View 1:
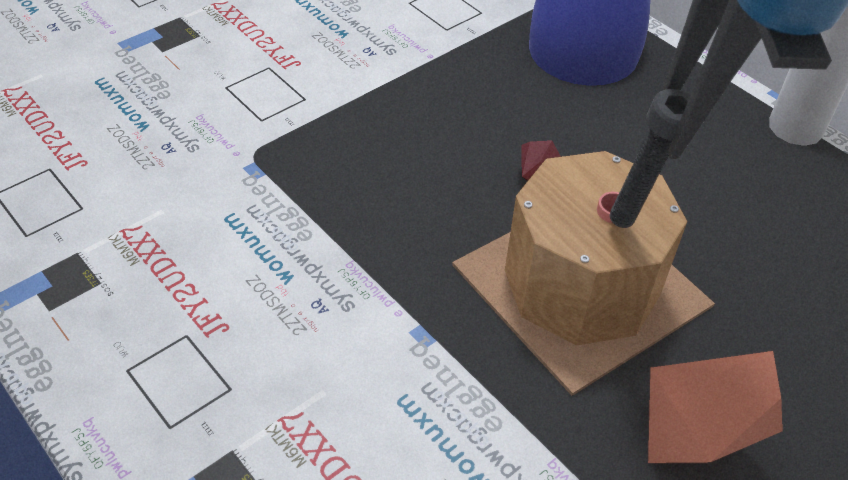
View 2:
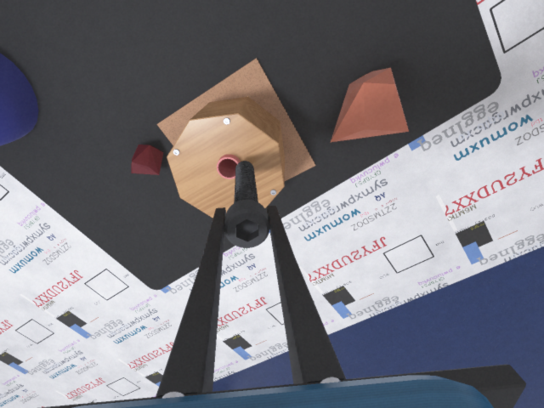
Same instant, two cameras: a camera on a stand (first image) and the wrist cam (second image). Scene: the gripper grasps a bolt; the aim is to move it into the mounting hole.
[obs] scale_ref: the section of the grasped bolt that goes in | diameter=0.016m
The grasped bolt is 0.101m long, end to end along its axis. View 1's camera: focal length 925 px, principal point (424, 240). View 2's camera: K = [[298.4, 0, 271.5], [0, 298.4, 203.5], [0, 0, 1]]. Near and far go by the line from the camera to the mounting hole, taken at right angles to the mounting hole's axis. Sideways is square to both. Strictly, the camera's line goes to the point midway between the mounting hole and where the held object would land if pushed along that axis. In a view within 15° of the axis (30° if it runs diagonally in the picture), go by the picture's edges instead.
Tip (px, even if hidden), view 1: (621, 218)
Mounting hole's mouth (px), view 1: (615, 203)
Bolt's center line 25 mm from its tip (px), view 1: (634, 193)
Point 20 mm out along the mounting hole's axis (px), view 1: (621, 180)
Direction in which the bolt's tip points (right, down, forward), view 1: [-0.11, 0.55, 0.83]
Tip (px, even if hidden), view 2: (244, 169)
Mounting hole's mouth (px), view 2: (228, 168)
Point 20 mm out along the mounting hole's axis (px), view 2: (224, 178)
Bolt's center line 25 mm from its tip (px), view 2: (245, 179)
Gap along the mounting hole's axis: 2 mm
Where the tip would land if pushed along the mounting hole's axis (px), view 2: (245, 168)
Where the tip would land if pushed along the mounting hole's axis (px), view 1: (621, 220)

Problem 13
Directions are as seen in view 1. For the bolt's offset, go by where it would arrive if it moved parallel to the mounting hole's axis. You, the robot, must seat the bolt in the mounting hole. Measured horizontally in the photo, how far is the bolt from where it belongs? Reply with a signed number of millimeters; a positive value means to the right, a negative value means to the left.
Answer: +6 mm

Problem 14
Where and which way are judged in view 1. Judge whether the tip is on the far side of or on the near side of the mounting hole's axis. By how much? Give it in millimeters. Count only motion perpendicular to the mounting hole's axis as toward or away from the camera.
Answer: 13 mm to the near side

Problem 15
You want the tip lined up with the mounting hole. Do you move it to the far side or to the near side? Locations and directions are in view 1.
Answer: Far side

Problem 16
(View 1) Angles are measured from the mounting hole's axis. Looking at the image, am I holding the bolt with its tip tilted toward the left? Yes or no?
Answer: Yes

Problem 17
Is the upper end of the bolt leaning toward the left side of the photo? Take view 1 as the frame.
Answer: No

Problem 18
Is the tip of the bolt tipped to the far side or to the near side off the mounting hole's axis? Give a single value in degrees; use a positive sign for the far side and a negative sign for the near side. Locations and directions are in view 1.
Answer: +6

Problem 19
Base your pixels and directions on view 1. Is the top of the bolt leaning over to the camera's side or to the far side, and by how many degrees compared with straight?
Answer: To the camera's side, 6 degrees.

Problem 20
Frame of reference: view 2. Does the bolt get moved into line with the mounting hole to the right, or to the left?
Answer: left

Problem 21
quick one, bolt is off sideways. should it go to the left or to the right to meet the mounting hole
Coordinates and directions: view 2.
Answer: to the left

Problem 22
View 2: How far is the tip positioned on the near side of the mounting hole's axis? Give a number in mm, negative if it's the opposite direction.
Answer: +6

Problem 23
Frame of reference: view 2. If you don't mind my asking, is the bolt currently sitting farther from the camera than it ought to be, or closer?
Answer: closer
